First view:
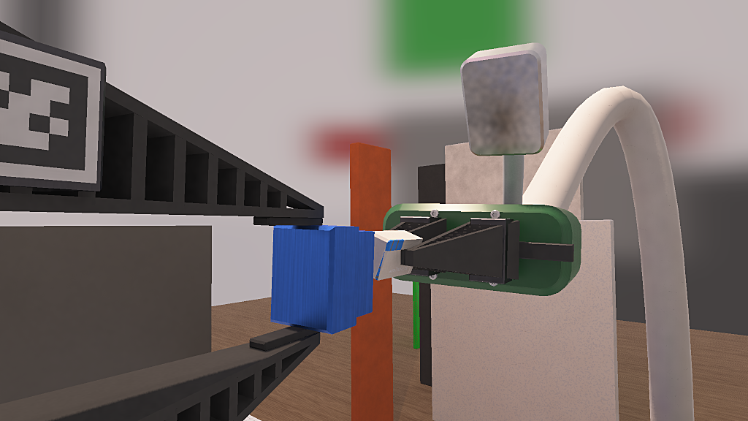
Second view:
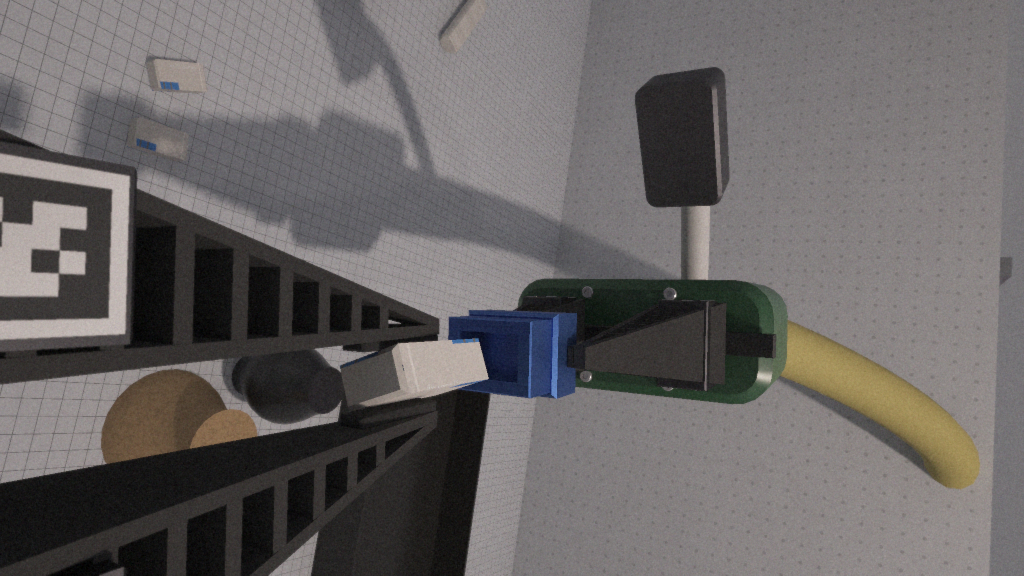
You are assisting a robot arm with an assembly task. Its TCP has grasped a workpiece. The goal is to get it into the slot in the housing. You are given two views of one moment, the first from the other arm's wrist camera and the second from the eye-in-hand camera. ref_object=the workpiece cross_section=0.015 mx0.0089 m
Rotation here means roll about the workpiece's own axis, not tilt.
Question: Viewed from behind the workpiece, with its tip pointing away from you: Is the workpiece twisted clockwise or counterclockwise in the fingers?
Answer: counterclockwise
